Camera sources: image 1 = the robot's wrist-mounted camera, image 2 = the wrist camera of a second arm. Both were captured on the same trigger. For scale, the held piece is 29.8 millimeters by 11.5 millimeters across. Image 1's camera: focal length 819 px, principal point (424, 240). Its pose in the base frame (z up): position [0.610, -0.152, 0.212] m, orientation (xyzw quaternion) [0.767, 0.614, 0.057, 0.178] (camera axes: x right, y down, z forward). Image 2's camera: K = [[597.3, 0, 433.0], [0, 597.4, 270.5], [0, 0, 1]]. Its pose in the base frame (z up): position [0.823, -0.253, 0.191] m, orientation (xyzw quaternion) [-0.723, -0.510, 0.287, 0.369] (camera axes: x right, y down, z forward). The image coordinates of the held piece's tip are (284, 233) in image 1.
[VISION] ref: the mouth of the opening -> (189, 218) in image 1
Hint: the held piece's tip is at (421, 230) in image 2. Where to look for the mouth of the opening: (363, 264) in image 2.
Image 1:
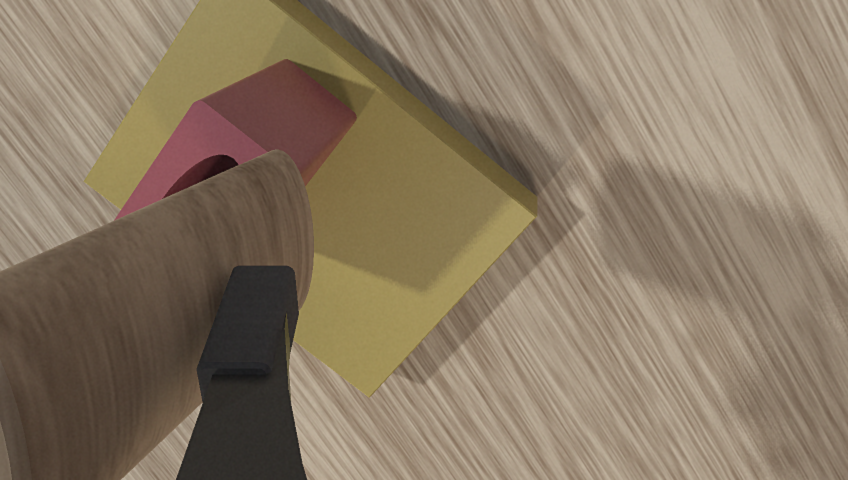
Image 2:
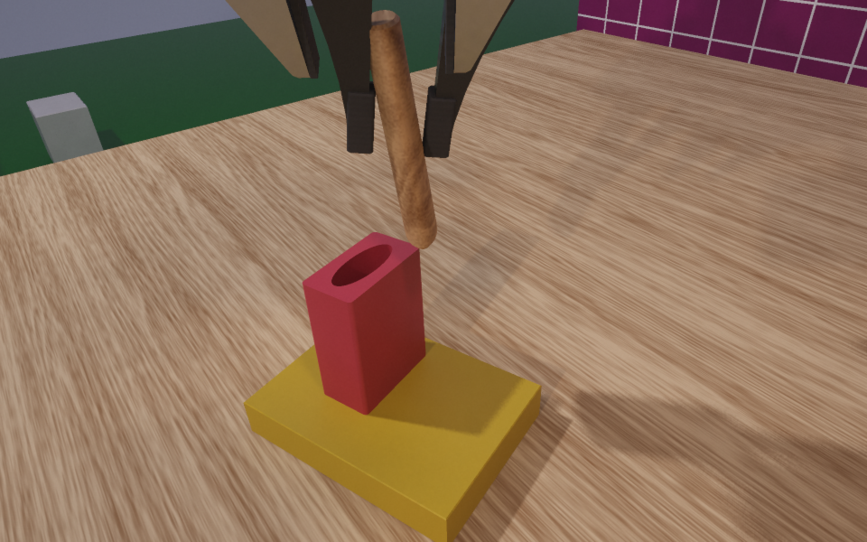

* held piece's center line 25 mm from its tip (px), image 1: (214, 283)
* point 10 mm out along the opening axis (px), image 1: (167, 237)
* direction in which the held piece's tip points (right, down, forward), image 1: [0.25, -0.29, 0.93]
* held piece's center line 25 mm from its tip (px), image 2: (408, 164)
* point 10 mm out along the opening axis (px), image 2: (360, 240)
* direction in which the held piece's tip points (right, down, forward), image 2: [0.16, 0.84, 0.52]
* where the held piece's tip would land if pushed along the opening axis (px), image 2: (423, 256)
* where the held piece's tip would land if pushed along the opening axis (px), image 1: (302, 213)

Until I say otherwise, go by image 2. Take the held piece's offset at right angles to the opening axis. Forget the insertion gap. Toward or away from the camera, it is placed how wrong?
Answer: Too far away from the camera

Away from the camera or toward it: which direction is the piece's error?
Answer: Away from the camera.

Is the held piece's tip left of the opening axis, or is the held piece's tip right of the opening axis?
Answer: right

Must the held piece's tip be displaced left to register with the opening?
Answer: yes

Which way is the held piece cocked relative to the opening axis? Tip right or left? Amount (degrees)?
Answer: 7° right

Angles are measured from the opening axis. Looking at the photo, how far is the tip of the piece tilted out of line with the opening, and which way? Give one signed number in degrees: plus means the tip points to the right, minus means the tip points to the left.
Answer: 7°

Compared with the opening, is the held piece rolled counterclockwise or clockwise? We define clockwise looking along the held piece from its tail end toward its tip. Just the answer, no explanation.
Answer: counterclockwise

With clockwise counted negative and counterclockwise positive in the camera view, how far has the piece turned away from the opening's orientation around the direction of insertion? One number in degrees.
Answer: +39°

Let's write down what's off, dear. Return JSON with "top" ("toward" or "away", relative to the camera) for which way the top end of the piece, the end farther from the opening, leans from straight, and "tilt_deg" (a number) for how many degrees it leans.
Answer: {"top": "away", "tilt_deg": 3}

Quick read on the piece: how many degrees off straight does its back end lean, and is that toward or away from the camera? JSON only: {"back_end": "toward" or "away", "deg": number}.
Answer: {"back_end": "away", "deg": 3}

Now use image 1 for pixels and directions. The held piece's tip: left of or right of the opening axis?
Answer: right

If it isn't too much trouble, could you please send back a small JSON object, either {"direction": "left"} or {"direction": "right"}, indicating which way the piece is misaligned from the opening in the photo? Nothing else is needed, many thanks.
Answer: {"direction": "right"}
